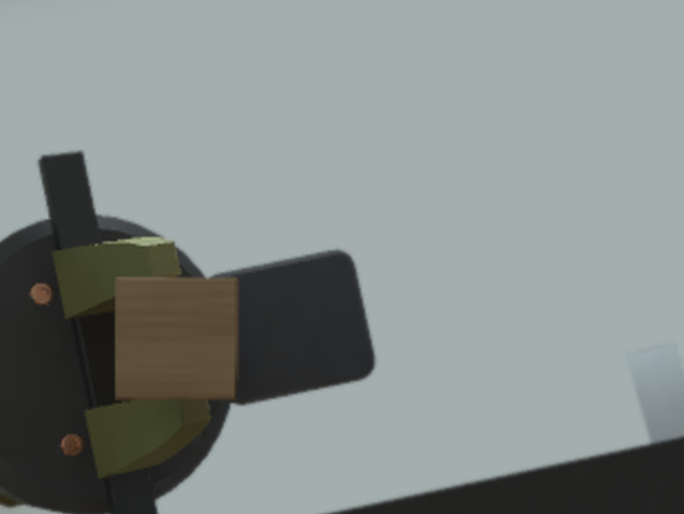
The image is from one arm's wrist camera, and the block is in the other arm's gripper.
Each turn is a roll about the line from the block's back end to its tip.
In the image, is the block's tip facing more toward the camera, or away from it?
Toward

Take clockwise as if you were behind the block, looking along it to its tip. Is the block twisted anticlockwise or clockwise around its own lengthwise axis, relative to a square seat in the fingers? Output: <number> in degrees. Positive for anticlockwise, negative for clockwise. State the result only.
12

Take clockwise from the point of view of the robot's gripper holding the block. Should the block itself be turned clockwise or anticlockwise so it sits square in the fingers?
Clockwise

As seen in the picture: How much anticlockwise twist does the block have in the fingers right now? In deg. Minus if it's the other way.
-12

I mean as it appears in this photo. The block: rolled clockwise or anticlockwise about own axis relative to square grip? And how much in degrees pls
Clockwise, 12°
